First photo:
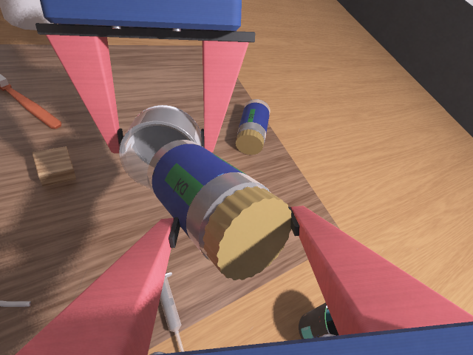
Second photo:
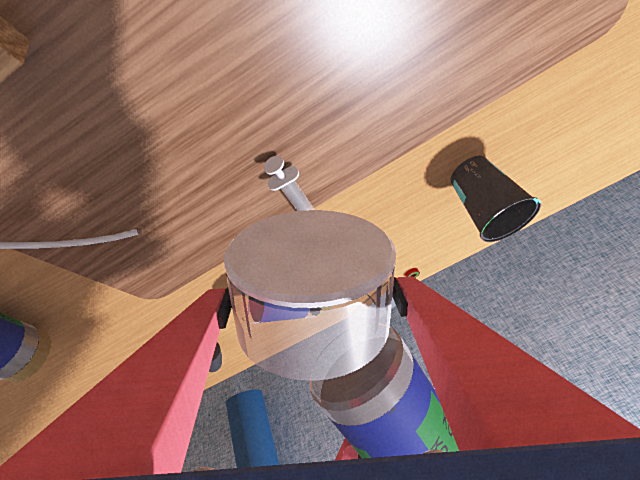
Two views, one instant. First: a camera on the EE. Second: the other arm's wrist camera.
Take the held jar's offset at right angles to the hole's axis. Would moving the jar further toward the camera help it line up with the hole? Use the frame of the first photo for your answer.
No
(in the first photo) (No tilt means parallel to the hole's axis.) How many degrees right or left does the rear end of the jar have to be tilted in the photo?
26° left.
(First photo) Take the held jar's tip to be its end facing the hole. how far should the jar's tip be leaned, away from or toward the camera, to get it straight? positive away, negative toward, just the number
-16°
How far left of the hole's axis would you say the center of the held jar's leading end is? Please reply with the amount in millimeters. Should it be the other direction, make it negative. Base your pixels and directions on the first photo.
-13.9
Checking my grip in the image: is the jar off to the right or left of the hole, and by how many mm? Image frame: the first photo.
Right, 13.9 mm
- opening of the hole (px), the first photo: (160, 159)
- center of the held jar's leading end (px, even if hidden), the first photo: (178, 170)
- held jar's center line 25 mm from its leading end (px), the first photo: (195, 185)
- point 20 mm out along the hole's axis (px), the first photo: (156, 173)
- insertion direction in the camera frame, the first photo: [-0.07, -0.55, 0.83]
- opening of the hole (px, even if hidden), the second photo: (313, 319)
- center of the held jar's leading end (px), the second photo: (352, 359)
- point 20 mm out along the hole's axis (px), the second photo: (314, 355)
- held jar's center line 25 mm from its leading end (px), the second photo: (380, 397)
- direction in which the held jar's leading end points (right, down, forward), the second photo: [-0.52, -0.78, -0.35]
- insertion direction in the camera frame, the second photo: [-0.02, -0.87, -0.50]
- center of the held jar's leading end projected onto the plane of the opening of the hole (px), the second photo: (353, 322)
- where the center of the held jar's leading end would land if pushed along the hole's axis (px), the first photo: (181, 155)
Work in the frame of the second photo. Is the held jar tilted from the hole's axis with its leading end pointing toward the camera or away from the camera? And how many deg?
away, 5°
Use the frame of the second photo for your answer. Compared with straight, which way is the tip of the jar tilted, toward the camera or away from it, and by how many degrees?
Away from the camera, 5°
